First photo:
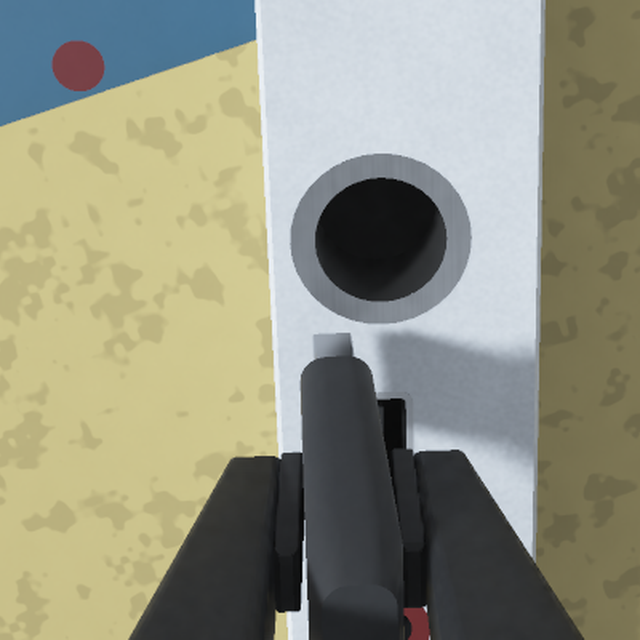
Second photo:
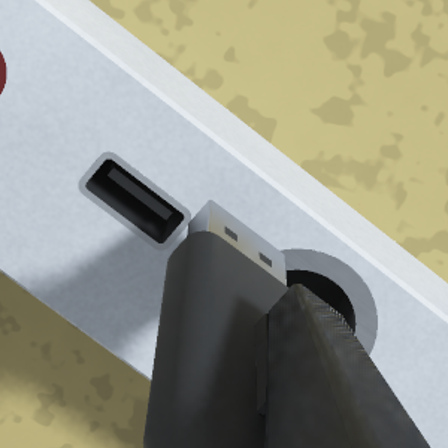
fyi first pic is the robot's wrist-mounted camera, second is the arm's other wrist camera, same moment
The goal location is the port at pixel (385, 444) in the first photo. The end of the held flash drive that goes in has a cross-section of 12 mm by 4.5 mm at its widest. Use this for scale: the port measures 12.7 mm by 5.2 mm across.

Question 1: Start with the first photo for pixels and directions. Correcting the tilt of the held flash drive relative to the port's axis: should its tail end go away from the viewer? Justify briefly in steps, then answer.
If it were straight, the held flash drive would be seen about 27° from end-on
It's seen about 24° from end-on
Its tail end leans 27 - 24 = 3° toward the viewer, so its tip points away from the viewer
Answer: yes
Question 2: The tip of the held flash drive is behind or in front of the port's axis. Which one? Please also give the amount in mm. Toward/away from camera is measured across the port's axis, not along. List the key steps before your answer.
The first photo: tip at (333, 380), port at (385, 444)
The second photo: tip at (236, 239), port at (135, 201)
Let g be the gap along the axis, d the offset away from the first photo's camera, and s the offset to the right in the first photo
s ≈ -5.9 mm
In the first photo it looks -7.7 mm out along the axis: 0.5 g + 0.86 d + 0.03 s = -7.7
In the second photo it looks 0.9 mm out along the axis: 0.36 g - 0.33 d + 0.87 s = 0.9
Solving: g = 5.7 mm, d = -12.1 mm
Answer: in front, 12.1 mm
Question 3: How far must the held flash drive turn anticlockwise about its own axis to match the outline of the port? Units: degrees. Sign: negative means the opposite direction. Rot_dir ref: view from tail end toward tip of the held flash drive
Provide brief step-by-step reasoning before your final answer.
Across its tip, its midline runs from (314, 381) to (352, 380)
Matched to the port, that would run from (314, 381) to (352, 379)
So it's rolled about 0°
Answer: 0
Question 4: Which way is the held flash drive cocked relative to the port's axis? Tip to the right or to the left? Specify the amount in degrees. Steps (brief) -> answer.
Tip at (333, 380)
30 mm back along its center line: (346, 515)
If it were straight, that would be at (334, 531)
The difference has a component of 13.1 px to the right
At about 10.87 px/mm, that's 13.1 / 10.87 = 1.2 mm
Its tail end leans asin(1.2 / 30) = 2° that way, so its tip points to the left
Answer: left, 2°
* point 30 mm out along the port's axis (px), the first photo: (399, 599)
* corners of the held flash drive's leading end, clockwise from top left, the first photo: (312, 333), (351, 331), (353, 427), (315, 429)
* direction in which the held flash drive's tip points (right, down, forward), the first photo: [-0.06, -0.23, 0.97]
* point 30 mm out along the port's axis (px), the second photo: (103, 305)
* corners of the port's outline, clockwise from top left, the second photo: (108, 156), (186, 216), (161, 245), (83, 186)
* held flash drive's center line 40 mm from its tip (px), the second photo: (235, 438)
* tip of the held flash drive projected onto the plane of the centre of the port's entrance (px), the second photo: (237, 222)
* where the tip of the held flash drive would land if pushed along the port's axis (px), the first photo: (333, 359)
